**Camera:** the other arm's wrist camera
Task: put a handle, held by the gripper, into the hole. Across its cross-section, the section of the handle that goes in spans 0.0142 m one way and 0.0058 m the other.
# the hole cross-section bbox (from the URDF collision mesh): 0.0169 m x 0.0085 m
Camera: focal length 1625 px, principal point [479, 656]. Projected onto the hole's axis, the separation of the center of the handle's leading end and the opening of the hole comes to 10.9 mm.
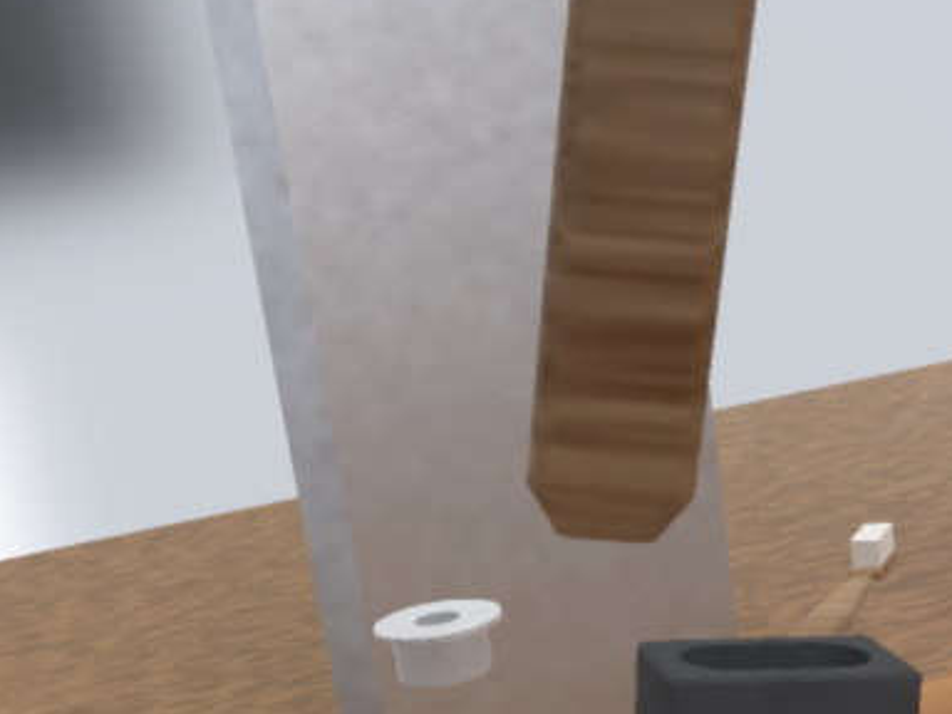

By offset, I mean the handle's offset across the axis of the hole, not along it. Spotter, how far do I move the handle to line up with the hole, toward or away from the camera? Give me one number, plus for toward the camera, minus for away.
-3.7 mm
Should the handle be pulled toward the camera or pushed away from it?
pushed
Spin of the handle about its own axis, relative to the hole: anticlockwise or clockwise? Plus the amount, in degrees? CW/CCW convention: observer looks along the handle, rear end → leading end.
7 deg clockwise
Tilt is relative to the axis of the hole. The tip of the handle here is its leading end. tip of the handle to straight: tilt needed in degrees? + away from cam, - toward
-4°
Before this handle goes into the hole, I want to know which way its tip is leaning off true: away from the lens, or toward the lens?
Away from the lens
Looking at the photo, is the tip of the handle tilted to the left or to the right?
To the left.
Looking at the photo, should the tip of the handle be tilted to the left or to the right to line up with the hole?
To the right.
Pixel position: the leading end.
[605, 535]
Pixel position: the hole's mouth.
[775, 656]
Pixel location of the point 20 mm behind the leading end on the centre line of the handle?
[631, 293]
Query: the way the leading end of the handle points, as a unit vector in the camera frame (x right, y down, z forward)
[-0.08, 0.94, 0.34]
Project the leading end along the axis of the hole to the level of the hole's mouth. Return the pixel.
[602, 660]
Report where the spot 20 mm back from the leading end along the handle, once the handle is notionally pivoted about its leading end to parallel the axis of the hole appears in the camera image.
[610, 291]
